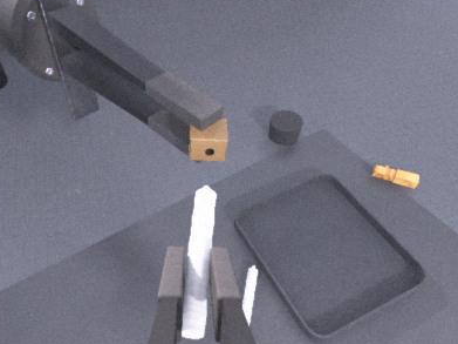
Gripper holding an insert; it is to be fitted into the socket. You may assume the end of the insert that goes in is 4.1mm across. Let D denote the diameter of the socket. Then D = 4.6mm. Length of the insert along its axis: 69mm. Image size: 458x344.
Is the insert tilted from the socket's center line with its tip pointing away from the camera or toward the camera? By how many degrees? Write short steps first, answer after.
If it were straight, the insert would be seen about 49° from end-on
It's seen about 49° from end-on
Its tail end leans 49 - 49 = 0°
=> 0°
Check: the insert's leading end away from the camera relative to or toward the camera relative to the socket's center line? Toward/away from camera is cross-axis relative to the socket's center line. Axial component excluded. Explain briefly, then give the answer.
Tip at (206, 187), socket at (209, 152)
Gap along the axis ≈ 15.7 mm
Pushed straight in, it lands at (206, 164)
Its miss has a component of 12.0 px away from the camera
Scale that way ≈ 1.48 px/mm
Offset = 12.0 / 1.48 = 8.1 mm
=> away
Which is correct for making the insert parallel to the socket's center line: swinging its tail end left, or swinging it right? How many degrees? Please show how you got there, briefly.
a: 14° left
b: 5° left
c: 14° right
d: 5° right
Tip at (206, 187)
50 mm back along its center line: (196, 285)
If it were straight, that would be at (207, 286)
The difference has a component of 11.5 px left
At about 2.59 px/mm, that's 11.5 / 2.59 = 4.4 mm
Its tail end leans asin(4.4 / 50) = 5° that way, so its tip points right
=> d
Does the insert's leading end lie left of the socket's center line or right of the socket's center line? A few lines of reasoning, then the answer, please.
Tip at (206, 187), socket at (209, 152)
Gap along the axis ≈ 15.7 mm
Pushed straight in, it lands at (206, 164)
Its miss has a component of 3.6 px left
Scale that way ≈ 2.02 px/mm
Offset = 3.6 / 2.02 = 1.8 mm
=> left
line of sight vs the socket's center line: 43°
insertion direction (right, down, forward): [0.01, -0.81, 0.58]
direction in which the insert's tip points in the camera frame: [0.10, -0.80, 0.59]
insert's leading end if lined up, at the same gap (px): (210, 176)
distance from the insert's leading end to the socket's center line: 8.3 mm
